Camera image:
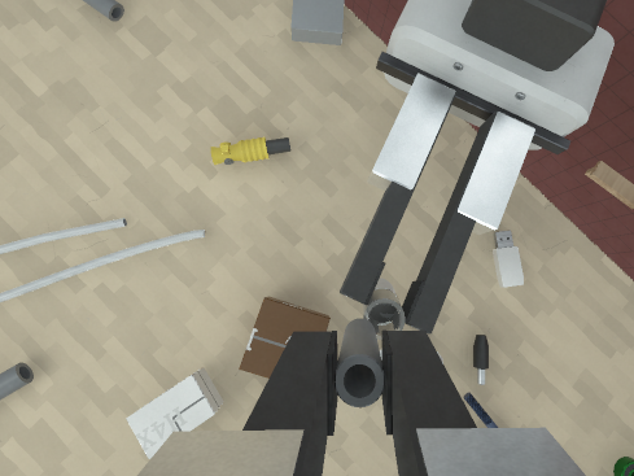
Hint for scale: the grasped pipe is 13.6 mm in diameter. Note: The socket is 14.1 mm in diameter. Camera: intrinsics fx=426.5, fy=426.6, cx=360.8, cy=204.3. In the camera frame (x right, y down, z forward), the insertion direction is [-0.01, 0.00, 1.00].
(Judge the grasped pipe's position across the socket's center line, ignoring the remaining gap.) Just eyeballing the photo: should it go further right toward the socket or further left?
It should go further right.
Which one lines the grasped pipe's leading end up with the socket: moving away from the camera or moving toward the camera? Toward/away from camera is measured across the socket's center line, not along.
Toward
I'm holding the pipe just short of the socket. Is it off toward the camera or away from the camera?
It's off away from the camera.
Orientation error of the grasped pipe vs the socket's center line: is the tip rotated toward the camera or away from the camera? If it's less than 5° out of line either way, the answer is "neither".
Away
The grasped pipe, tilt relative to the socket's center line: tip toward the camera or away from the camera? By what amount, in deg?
Away, 7°
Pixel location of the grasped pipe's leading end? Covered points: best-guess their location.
(360, 334)
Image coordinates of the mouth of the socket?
(384, 319)
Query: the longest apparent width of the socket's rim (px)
31 px
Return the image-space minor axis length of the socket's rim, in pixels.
31 px
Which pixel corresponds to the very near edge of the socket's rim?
(382, 304)
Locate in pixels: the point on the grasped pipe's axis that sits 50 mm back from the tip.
(359, 360)
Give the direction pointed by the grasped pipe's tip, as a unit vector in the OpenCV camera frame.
[0.00, 0.13, 0.99]
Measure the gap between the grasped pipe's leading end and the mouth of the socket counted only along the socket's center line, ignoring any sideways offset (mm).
8 mm
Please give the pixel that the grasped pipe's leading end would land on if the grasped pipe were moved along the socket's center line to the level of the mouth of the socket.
(359, 328)
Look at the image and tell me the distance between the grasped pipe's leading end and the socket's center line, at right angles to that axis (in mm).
12 mm
